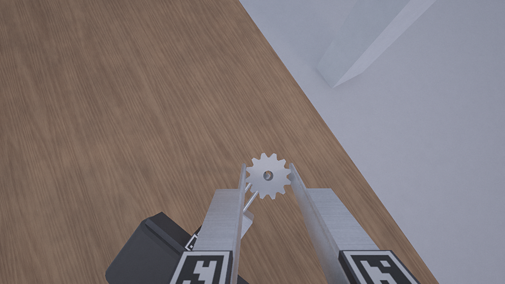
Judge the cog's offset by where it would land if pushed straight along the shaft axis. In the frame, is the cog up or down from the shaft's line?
It's up from the line in the frame.
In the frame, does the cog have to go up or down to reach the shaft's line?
It has to go down in the frame.
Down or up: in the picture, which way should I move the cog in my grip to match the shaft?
down
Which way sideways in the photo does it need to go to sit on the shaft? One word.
left
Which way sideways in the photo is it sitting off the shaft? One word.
right
